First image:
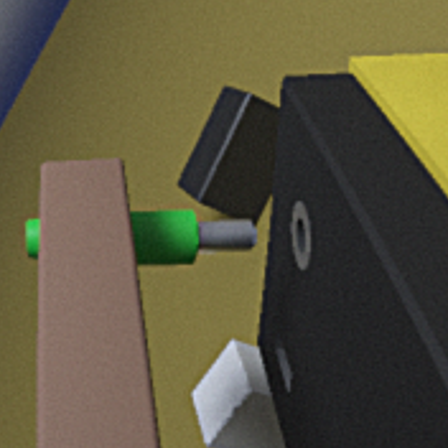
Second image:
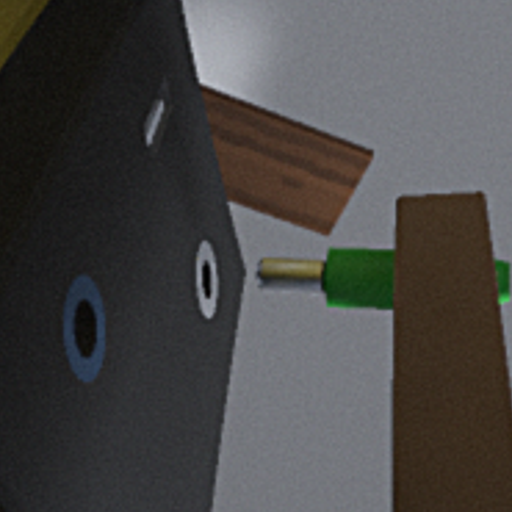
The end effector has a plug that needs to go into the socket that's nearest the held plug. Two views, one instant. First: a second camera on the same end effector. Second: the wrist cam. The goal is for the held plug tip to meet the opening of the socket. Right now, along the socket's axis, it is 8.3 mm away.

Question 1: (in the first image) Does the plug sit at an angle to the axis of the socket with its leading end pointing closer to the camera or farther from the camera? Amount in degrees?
5 degrees farther
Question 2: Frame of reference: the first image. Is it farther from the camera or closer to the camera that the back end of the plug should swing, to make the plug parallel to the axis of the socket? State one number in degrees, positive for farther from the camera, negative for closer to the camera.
5
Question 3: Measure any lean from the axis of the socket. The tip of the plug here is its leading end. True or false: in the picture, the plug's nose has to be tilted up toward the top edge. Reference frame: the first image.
True
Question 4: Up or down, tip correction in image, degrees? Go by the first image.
Up 2°
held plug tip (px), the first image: (253, 235)
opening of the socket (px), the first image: (301, 235)
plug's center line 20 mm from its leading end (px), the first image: (139, 238)
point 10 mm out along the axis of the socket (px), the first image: (245, 239)
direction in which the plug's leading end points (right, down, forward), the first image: [1.00, 0.01, 0.08]
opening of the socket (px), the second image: (206, 279)
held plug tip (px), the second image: (258, 273)
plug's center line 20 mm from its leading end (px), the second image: (386, 279)
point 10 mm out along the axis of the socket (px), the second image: (268, 277)
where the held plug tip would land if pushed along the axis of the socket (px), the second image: (207, 275)
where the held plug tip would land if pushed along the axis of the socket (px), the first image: (299, 231)
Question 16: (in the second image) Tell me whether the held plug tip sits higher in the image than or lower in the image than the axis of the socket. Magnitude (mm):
0.6 mm higher
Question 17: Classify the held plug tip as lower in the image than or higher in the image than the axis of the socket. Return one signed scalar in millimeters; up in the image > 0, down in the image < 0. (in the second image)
0.6
